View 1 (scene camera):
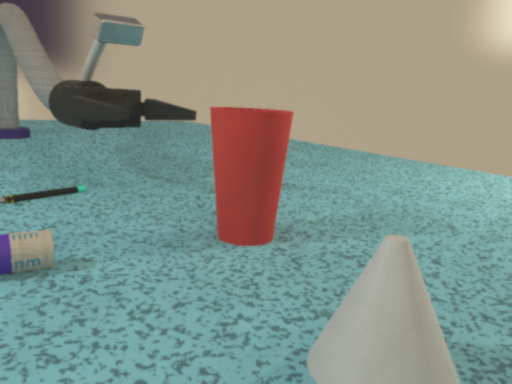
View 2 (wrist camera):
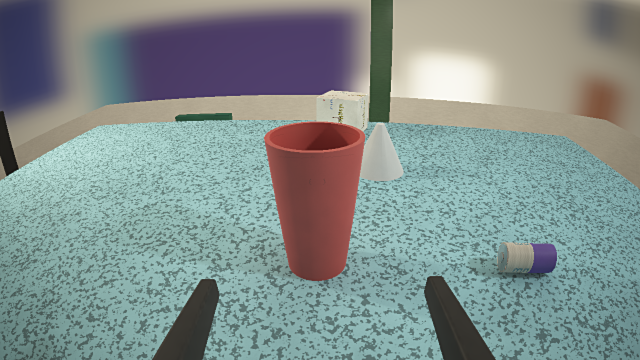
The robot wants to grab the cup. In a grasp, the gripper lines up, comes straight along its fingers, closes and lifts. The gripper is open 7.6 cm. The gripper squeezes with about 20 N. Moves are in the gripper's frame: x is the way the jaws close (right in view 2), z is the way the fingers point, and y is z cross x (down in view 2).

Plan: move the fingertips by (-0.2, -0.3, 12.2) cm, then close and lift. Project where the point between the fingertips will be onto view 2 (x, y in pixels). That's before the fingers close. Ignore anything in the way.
(317, 155)

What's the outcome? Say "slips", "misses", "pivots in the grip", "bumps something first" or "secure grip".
secure grip
